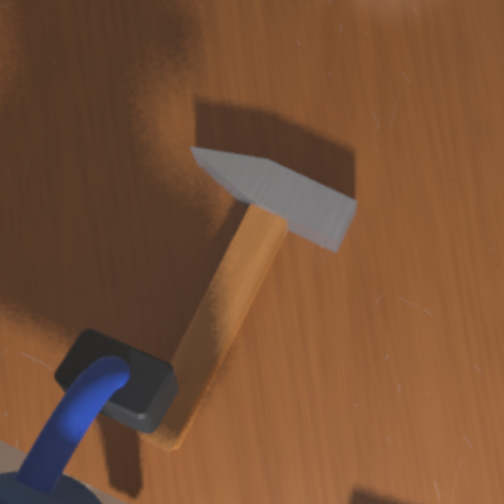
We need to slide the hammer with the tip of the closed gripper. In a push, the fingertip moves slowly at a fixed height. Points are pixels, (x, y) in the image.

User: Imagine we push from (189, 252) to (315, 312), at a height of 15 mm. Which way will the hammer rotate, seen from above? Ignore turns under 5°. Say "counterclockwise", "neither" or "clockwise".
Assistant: counterclockwise
